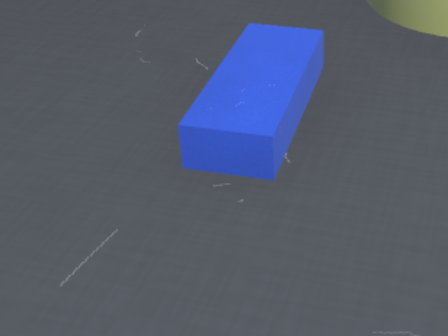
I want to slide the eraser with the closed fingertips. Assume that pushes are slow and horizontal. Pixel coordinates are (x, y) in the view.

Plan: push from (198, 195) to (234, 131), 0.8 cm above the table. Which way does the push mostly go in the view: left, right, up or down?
up

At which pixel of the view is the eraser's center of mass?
(260, 92)

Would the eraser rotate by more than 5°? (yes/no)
no
